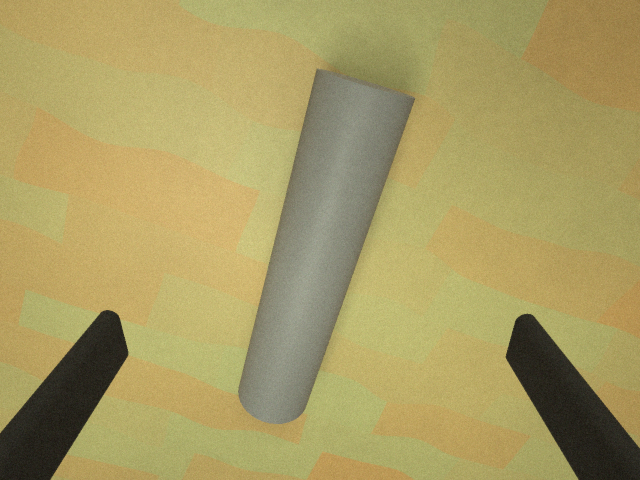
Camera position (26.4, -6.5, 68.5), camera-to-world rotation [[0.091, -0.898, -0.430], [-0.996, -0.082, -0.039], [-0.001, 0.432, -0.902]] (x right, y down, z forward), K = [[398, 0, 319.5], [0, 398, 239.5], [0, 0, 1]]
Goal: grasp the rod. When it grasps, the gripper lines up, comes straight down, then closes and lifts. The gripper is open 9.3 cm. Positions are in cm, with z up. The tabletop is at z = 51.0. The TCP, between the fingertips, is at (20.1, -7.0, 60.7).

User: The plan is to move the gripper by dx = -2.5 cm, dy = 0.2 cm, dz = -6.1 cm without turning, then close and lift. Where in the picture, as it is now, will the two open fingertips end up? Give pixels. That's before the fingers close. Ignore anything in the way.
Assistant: (193, 285) and (420, 287)

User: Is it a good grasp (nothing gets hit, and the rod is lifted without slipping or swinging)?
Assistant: No
